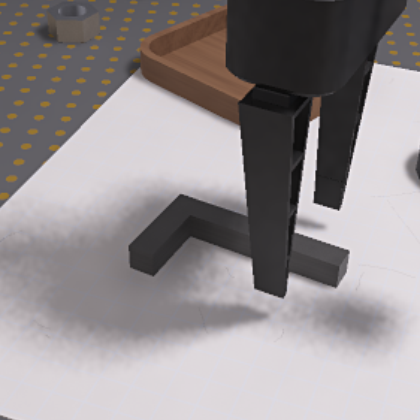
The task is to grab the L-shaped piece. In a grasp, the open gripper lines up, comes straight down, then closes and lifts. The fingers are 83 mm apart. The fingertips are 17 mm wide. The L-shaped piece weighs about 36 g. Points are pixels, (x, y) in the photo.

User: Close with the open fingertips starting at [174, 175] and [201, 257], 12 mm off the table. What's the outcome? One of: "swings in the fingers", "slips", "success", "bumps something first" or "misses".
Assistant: success
